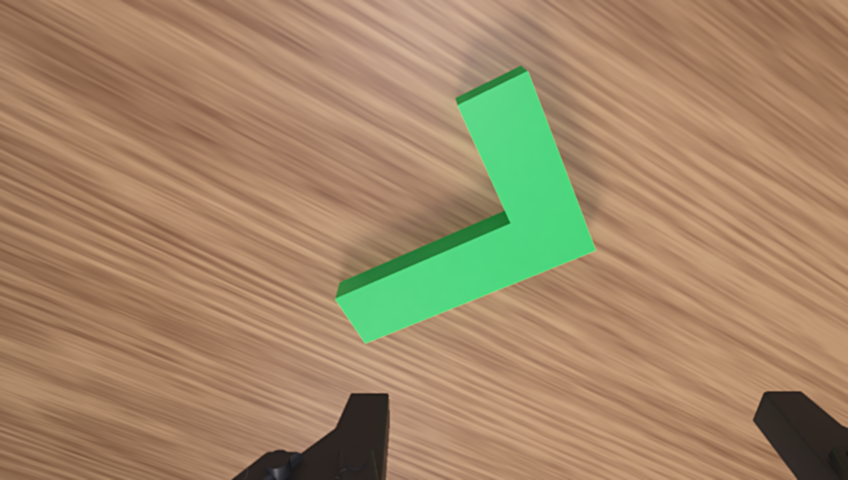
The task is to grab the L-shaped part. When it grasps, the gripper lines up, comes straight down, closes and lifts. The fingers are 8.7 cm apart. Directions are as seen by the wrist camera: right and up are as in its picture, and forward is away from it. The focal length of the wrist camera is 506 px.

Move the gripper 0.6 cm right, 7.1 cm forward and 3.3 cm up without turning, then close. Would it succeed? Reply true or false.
false

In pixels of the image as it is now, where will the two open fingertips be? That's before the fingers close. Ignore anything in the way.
[418, 256] and [649, 255]

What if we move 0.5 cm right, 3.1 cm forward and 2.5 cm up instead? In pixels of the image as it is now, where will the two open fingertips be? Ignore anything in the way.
[413, 290] and [706, 289]

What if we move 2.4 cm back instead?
[381, 450] and [839, 447]

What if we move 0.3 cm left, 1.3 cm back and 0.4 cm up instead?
[370, 411] and [782, 409]

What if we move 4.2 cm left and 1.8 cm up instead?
[212, 333] and [581, 332]

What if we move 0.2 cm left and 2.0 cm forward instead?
[385, 383] and [700, 382]

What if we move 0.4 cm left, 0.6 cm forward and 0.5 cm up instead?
[373, 379] and [724, 377]

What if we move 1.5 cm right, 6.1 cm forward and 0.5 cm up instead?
[444, 337] and [687, 336]
